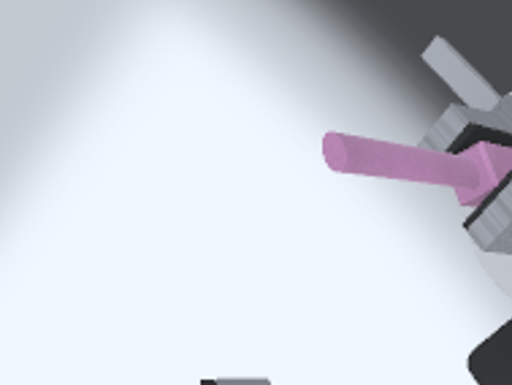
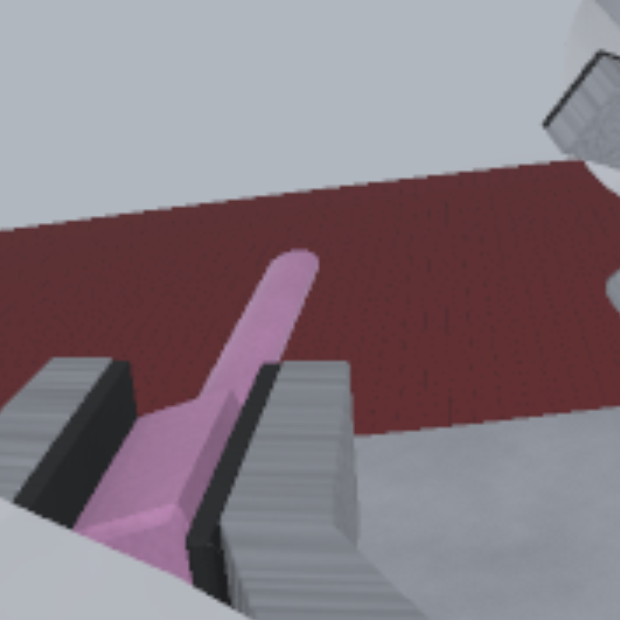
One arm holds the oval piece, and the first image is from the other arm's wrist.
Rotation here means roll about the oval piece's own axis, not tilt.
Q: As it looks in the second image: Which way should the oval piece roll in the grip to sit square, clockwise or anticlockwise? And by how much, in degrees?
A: 20° clockwise

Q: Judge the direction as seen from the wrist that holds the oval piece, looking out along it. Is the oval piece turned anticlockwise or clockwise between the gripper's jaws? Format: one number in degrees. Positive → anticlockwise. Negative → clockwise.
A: 20
